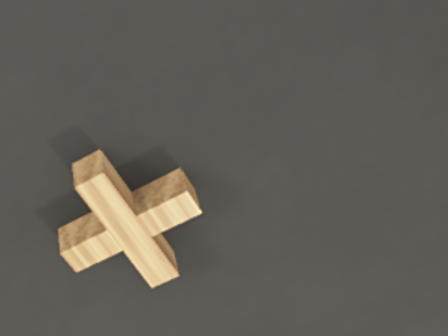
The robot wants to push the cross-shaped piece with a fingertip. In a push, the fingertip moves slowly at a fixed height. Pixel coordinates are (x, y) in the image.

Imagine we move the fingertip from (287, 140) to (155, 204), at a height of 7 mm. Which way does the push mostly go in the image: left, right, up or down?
left

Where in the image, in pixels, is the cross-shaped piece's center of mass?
(127, 221)

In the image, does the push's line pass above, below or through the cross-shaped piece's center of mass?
Through it

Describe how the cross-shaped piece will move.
It slides along with almost no turn.
